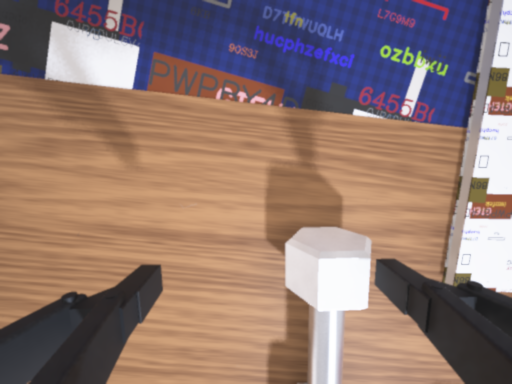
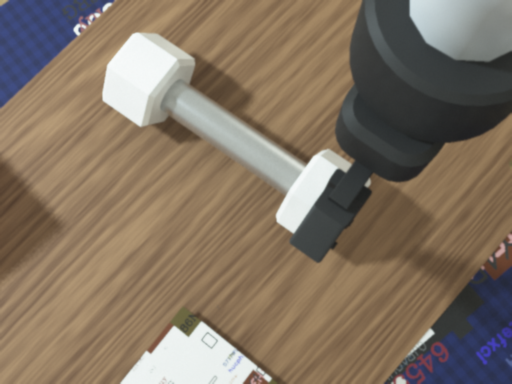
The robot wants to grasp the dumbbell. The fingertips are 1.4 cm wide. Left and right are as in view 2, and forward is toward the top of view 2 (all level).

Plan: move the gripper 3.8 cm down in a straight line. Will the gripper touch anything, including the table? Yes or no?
Yes
